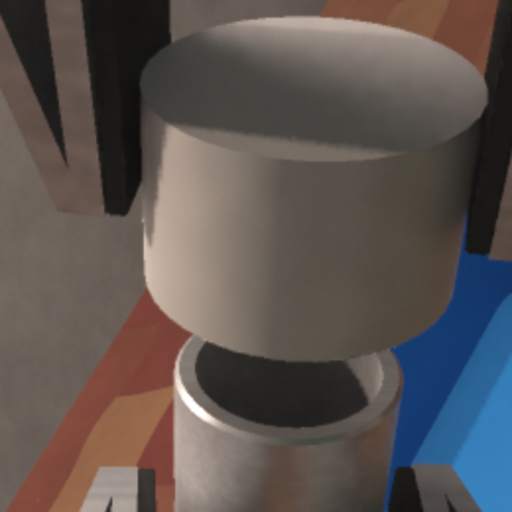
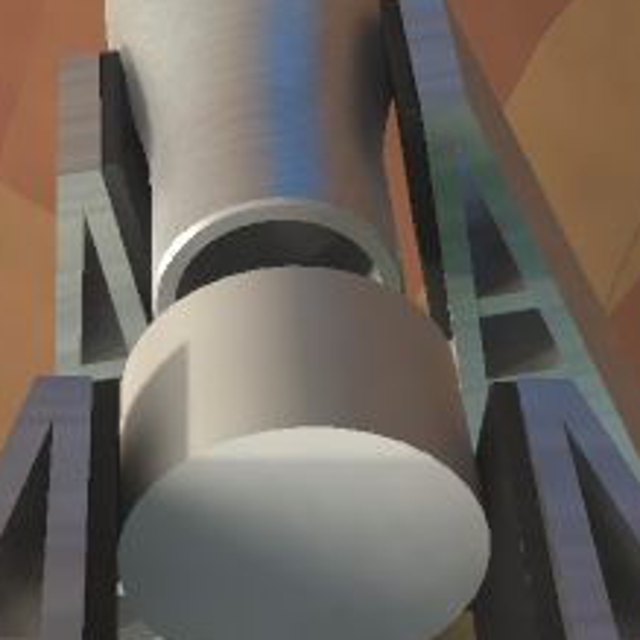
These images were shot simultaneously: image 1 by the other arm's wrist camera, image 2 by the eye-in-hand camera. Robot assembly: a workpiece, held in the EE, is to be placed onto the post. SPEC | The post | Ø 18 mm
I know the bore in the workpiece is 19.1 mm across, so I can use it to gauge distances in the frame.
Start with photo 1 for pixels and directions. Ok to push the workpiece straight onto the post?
Yes. It's lined up and straight, so guide it straight on.
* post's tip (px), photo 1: (288, 368)
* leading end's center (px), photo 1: (297, 272)
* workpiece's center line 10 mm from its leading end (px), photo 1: (307, 146)
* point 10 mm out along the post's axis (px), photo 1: (296, 258)
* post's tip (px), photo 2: (278, 302)
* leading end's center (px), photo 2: (288, 394)
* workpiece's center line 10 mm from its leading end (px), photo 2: (298, 504)
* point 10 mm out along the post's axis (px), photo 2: (287, 400)
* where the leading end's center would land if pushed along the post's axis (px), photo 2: (281, 306)
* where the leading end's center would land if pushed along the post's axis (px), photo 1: (290, 371)
